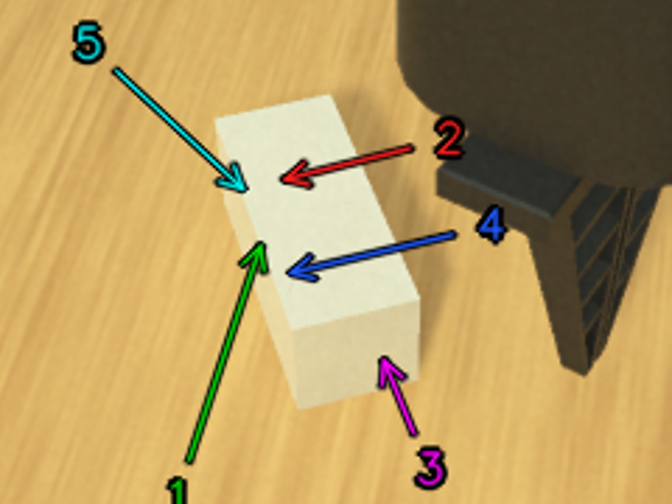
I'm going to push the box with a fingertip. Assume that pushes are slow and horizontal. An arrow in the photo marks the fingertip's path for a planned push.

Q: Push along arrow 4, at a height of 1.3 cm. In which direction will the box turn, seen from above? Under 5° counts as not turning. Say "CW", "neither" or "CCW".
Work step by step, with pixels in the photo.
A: The push goes from (452, 234) to (291, 272).
In the photo, it goes mostly left.
The center of mass is at (314, 247).
The push's line passes below the center of mass.
Pushing left, below the center of mass, turns it clockwise.
Answer: CW
